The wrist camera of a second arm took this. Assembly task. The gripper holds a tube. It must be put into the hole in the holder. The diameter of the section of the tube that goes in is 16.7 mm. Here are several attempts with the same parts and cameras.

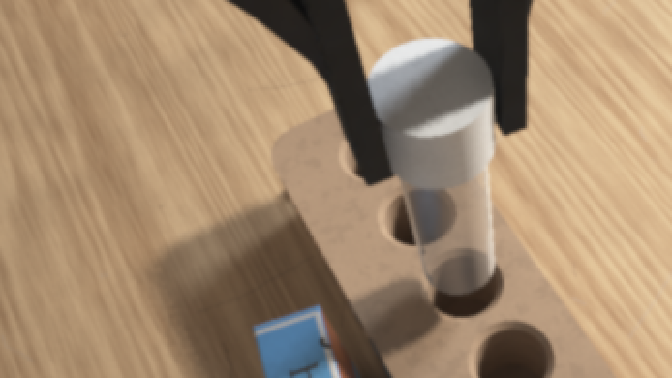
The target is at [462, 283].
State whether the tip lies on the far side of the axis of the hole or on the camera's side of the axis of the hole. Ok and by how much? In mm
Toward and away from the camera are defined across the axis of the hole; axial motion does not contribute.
0.0 mm

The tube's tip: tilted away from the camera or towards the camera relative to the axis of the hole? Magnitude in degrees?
0°

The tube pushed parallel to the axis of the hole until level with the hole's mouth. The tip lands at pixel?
[462, 283]

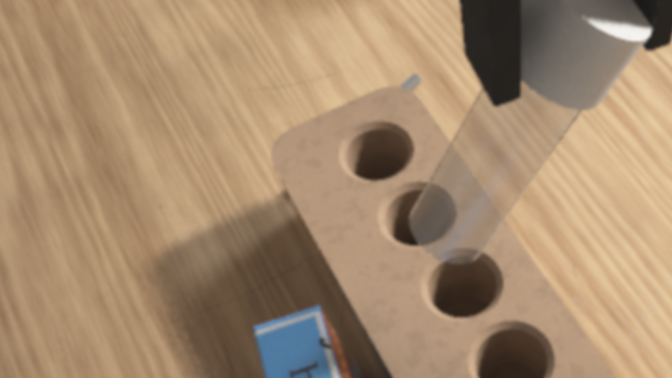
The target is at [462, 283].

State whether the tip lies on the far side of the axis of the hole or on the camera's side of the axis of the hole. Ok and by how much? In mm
2.0 mm to the camera's side

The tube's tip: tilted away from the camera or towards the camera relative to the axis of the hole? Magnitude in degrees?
8° towards

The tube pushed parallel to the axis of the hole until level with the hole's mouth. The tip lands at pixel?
[455, 292]

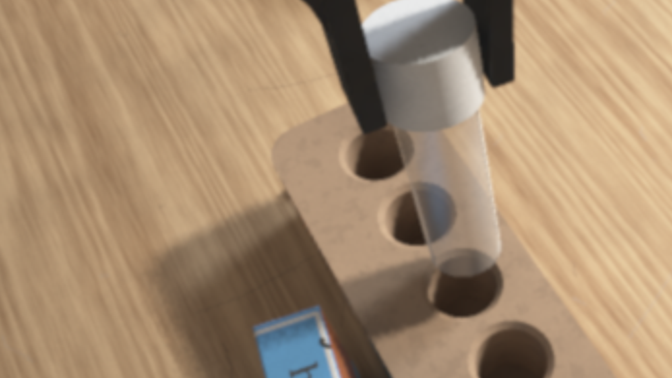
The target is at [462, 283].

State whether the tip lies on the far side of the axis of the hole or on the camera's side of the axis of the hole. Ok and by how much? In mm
3.8 mm to the far side

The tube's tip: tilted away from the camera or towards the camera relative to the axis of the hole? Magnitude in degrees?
11° towards

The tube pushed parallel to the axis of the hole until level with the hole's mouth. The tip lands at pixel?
[468, 269]

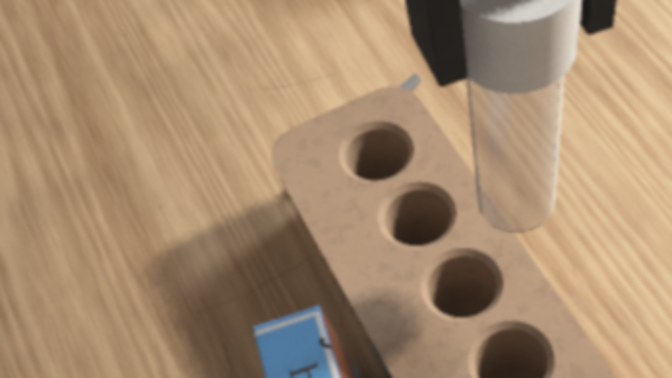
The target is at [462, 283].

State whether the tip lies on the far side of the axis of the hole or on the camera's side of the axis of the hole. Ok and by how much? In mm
5.3 mm to the far side

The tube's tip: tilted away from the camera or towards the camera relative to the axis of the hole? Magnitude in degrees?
0°

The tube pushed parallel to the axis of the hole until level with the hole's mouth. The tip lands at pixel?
[517, 260]

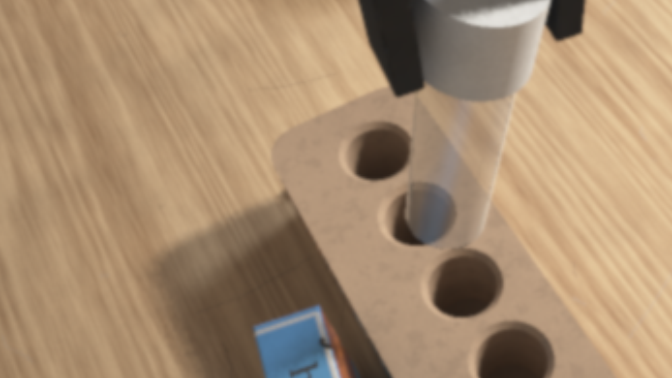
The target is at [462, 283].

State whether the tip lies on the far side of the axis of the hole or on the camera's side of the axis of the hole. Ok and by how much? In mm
1.8 mm to the far side

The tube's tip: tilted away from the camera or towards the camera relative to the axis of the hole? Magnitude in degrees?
2° towards

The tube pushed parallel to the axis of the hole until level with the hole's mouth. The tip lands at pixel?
[456, 278]

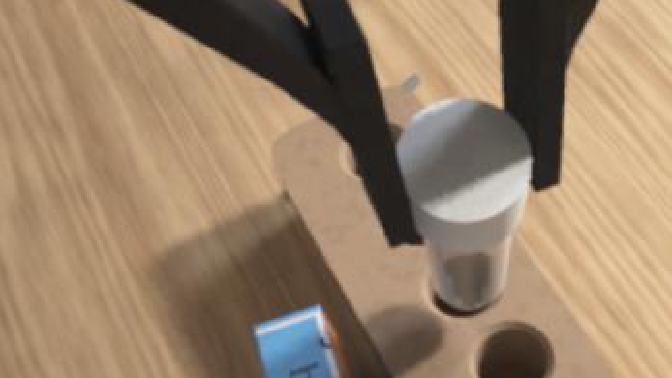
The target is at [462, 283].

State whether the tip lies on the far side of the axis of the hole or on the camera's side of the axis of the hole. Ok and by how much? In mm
4.5 mm to the camera's side

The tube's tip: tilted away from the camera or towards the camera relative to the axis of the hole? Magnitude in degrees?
11° away

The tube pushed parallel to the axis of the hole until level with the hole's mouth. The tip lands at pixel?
[472, 298]

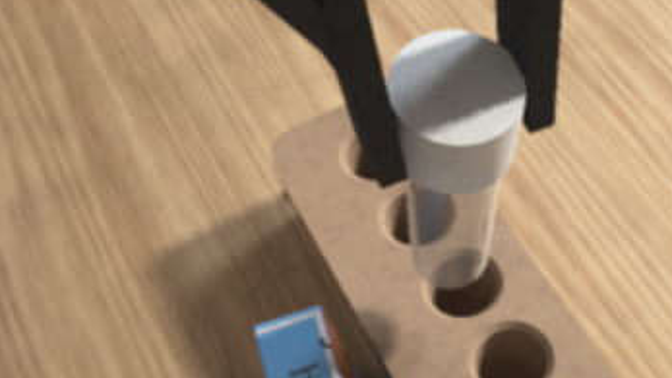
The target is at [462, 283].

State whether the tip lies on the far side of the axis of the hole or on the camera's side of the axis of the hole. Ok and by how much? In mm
1.8 mm to the camera's side

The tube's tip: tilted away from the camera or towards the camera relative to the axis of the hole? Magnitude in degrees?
6° away

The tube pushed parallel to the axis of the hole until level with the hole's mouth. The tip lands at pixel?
[456, 291]
